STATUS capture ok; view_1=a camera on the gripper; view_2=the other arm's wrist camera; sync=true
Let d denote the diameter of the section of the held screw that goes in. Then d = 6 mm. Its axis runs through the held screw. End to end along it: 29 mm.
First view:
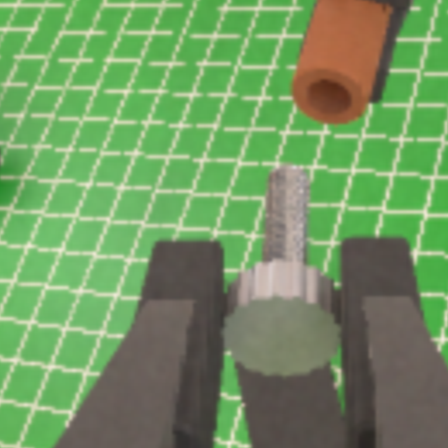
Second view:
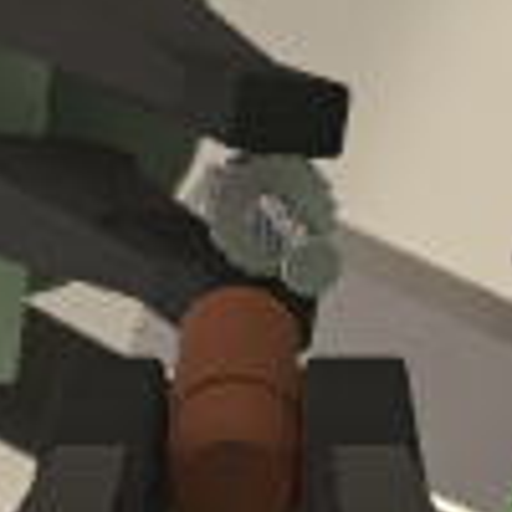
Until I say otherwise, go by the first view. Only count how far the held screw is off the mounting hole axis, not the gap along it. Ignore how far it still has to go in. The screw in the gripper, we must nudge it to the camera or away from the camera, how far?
To the camera, 7.0 mm.
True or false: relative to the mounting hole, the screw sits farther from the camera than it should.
True
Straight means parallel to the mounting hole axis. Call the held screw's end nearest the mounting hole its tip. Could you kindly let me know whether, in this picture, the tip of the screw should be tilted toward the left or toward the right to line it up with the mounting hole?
The tip should be tilted toward the right.
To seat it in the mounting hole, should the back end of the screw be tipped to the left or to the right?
left
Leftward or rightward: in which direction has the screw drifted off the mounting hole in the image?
Leftward
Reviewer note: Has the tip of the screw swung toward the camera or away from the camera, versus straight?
The tip has swung 10° away from the camera.
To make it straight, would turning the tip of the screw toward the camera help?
Yes
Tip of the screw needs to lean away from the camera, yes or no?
No
